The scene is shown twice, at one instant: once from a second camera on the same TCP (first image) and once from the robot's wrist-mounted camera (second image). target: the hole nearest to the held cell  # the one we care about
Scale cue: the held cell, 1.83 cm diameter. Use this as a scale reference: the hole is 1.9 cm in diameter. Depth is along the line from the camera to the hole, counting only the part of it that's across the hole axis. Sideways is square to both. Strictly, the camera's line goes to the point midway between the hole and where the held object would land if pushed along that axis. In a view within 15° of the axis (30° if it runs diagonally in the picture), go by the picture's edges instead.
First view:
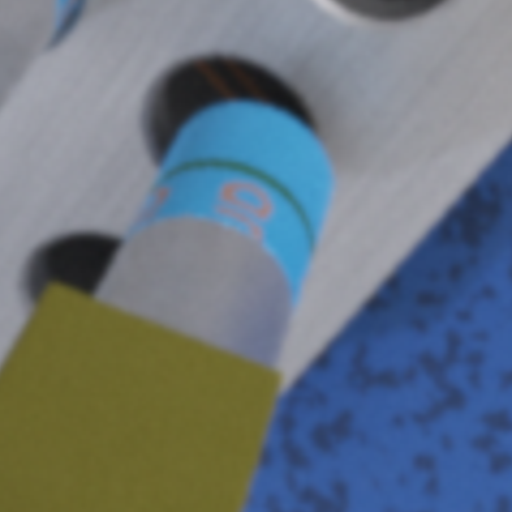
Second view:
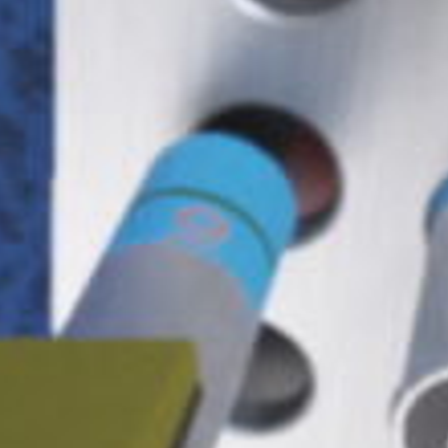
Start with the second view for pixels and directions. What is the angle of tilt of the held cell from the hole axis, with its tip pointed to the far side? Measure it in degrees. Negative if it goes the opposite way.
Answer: 0
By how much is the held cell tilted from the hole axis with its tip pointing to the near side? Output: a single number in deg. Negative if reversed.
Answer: 0
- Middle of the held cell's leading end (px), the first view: (253, 174)
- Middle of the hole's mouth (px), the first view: (230, 135)
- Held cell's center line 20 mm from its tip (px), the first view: (216, 263)
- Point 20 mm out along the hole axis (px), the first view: (191, 219)
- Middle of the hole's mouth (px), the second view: (262, 179)
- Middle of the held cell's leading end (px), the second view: (219, 202)
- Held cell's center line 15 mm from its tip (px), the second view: (192, 264)
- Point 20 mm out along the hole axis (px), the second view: (230, 260)
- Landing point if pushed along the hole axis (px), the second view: (230, 179)
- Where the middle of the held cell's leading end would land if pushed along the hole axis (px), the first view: (263, 149)
